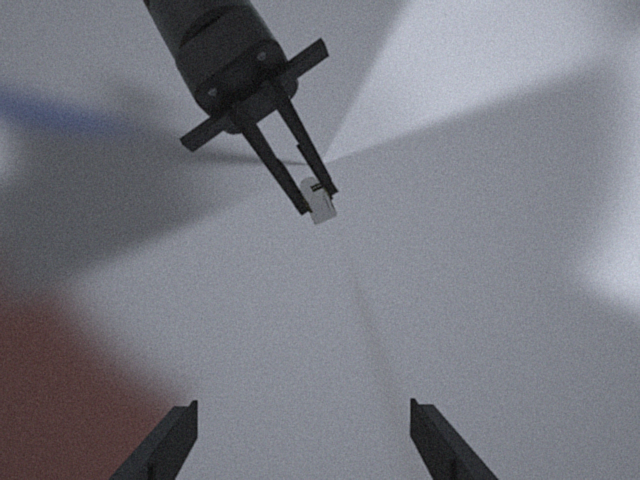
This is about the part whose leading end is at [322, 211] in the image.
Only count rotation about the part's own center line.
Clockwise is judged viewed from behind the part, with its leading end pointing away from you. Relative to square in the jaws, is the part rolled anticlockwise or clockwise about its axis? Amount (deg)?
anticlockwise, 10°
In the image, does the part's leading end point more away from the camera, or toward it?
toward
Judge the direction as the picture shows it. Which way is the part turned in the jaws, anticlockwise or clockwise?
clockwise
